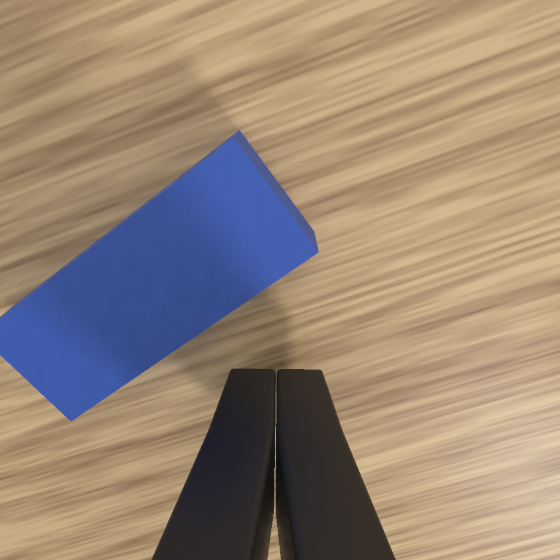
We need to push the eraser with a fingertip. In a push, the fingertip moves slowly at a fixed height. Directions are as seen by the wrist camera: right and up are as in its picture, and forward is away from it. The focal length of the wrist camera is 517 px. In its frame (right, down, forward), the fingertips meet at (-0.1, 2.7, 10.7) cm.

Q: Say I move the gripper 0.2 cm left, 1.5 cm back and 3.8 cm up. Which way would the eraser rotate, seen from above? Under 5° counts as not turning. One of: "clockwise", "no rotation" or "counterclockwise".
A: counterclockwise
